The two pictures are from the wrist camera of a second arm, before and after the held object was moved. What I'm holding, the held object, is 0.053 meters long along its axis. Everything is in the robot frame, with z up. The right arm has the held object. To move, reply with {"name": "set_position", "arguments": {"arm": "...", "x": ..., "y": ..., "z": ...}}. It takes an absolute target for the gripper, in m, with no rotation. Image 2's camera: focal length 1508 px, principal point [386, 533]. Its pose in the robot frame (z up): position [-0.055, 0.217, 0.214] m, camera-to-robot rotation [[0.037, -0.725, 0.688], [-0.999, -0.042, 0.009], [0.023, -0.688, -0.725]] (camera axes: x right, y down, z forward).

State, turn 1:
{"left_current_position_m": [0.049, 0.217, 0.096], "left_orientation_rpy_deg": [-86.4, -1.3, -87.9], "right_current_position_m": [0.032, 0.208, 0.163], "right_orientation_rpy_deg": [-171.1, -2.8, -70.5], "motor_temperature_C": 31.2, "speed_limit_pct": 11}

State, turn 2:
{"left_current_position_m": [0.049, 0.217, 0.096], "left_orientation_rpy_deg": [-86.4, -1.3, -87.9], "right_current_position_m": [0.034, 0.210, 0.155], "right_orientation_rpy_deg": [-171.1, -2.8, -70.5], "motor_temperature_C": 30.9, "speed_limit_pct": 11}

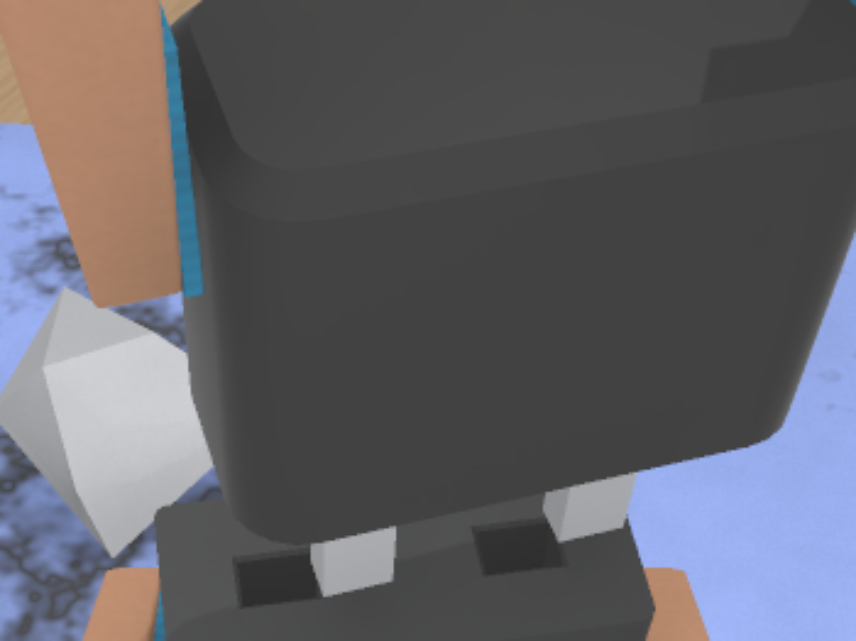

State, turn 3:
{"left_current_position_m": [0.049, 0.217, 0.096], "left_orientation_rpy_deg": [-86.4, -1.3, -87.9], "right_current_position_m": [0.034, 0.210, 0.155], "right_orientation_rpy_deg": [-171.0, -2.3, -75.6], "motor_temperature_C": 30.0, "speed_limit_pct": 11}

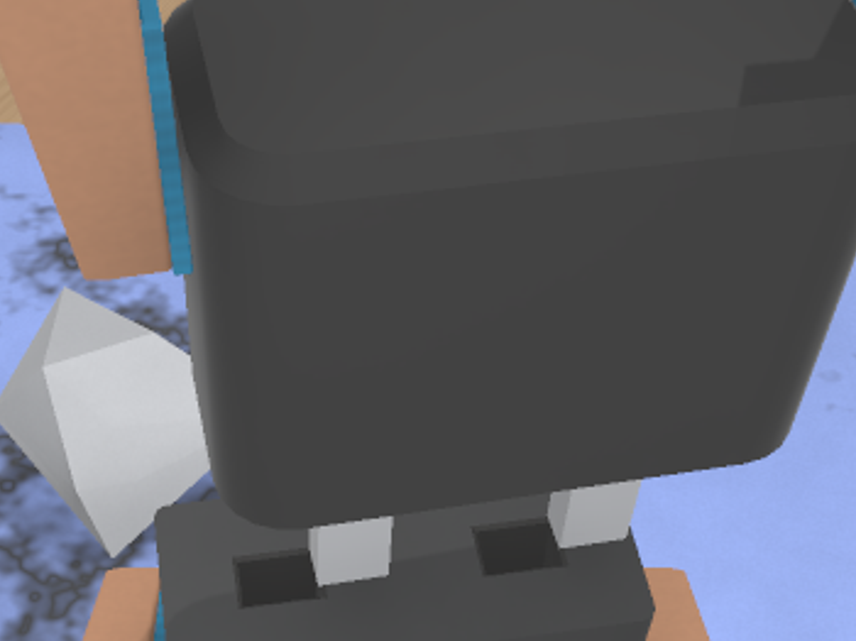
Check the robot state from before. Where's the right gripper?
[0.034, 0.210, 0.155]
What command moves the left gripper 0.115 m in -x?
{"name": "set_position", "arguments": {"arm": "left", "x": -0.066, "y": 0.217, "z": 0.096}}
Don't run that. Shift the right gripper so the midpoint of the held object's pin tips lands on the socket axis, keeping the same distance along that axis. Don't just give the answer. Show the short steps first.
Now at [0.034, 0.210, 0.155]
Move by [-0.001, 0.006, 0.000]
x: 0.034 - 0.001 = 0.033
y: 0.210 + 0.006 = 0.216
z: 0.155 + 0.000 = 0.155
Final answer: {"name": "set_position", "arguments": {"arm": "right", "x": 0.033, "y": 0.216, "z": 0.155}}
